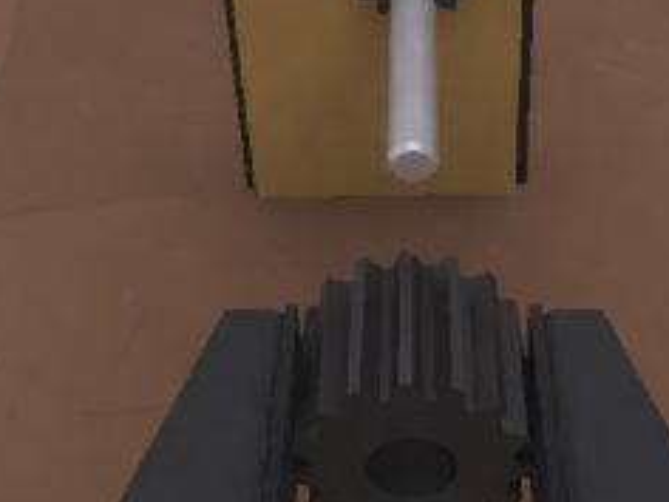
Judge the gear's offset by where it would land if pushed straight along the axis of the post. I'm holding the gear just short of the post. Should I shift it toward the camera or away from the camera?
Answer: I should shift it away from the camera.

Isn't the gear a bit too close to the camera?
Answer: Yes
